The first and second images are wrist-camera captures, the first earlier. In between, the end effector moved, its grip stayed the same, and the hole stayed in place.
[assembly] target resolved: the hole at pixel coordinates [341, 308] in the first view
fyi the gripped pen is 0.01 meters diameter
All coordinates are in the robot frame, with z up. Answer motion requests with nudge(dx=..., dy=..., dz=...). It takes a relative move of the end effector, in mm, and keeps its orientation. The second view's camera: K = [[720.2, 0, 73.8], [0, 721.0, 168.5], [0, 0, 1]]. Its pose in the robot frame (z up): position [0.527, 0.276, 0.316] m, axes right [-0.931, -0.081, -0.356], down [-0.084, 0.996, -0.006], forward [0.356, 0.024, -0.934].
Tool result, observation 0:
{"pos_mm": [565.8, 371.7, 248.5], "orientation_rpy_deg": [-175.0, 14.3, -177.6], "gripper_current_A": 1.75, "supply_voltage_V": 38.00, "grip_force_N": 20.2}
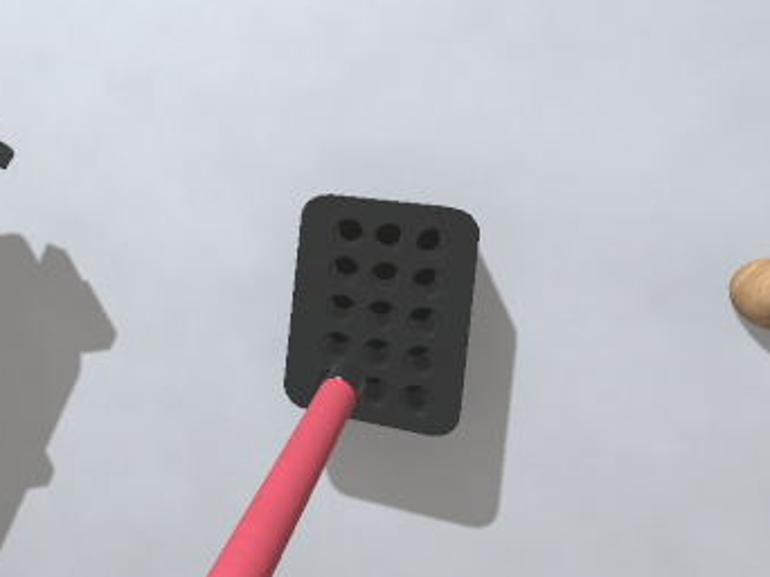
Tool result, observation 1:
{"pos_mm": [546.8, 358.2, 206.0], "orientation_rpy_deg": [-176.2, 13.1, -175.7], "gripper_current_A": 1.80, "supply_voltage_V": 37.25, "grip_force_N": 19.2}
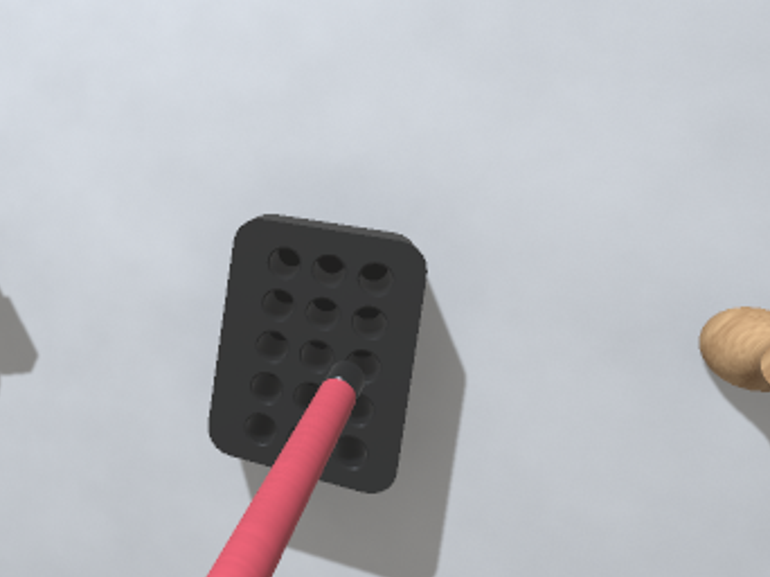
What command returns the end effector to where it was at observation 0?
nudge(dx=19.0, dy=13.5, dz=42.5)

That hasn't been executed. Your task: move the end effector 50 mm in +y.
nudge(dx=0.0, dy=50.0, dz=0.0)
